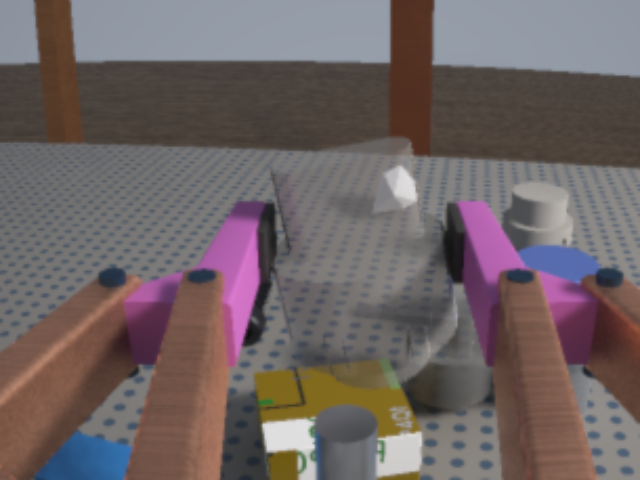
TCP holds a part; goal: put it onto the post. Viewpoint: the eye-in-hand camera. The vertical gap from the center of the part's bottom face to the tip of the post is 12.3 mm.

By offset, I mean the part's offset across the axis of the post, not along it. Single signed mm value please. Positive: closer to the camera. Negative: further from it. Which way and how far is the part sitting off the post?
-7

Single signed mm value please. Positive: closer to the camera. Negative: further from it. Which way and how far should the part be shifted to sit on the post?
7

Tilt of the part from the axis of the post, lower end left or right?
right

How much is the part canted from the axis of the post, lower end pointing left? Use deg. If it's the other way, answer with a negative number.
-10.0

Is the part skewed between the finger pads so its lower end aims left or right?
right

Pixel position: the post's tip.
(345, 423)

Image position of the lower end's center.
(380, 360)

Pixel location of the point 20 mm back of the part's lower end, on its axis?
(364, 280)

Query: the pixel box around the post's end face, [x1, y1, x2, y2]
[314, 404, 377, 443]

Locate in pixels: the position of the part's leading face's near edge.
(381, 388)

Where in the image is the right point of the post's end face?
(377, 423)

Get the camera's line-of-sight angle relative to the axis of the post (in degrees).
52.6°

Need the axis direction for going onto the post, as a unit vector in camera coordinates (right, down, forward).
[0.00, 0.93, 0.37]

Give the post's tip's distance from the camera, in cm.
17.0 cm

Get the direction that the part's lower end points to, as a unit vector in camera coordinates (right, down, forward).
[0.17, 0.92, 0.36]

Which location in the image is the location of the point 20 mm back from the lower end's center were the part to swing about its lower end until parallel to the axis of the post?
(381, 279)

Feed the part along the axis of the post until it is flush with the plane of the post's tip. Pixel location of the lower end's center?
(379, 405)
